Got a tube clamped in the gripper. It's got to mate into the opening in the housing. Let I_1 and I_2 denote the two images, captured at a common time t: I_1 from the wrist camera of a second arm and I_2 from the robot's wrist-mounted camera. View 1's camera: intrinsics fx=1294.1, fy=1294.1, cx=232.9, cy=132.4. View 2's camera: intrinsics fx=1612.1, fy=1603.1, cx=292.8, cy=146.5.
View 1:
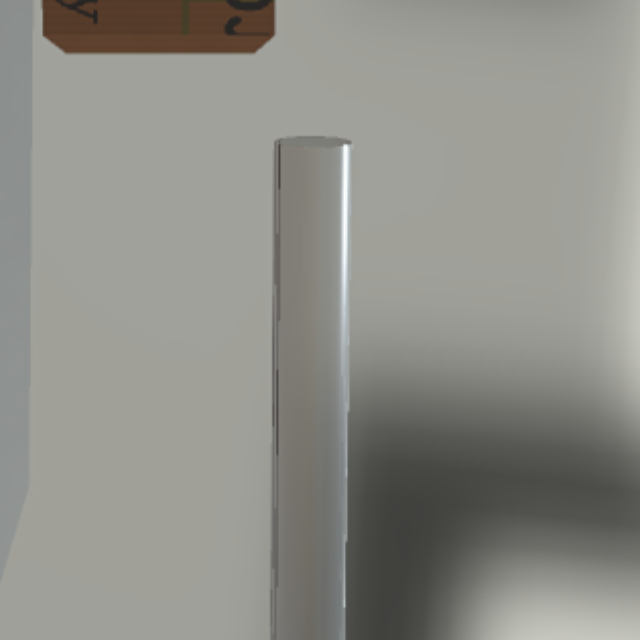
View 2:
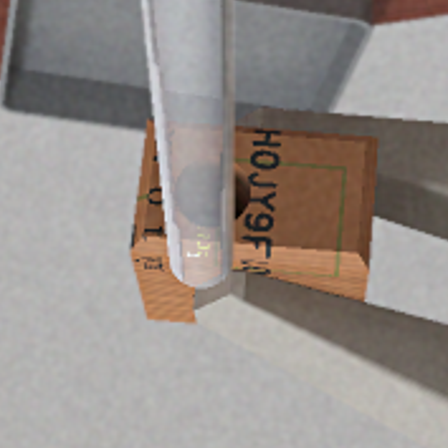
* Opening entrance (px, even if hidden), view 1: x=180, y=32
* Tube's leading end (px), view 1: x=312, y=141
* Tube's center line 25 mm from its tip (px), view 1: x=310, y=374
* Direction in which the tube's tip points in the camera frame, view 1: [0.00, -0.99, -0.14]
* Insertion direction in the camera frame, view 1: [0.00, -0.99, -0.17]
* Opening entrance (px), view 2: x=212, y=191
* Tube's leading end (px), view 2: x=201, y=257
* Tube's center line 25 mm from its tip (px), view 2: x=197, y=182
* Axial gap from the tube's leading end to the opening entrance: 11 mm
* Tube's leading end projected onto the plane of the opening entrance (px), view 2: x=205, y=286
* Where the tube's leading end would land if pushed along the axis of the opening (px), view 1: x=314, y=33
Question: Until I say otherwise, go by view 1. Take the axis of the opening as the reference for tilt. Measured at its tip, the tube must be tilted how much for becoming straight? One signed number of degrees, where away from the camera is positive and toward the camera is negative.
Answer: -1.6°
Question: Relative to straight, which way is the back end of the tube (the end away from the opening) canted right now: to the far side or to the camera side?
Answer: Camera side
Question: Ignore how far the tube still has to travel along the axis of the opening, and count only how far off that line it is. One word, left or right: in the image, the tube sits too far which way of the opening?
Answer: right
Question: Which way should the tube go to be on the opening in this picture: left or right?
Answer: left
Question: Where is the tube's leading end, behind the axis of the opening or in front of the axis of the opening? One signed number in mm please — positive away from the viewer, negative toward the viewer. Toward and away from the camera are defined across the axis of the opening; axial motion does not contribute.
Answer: 0
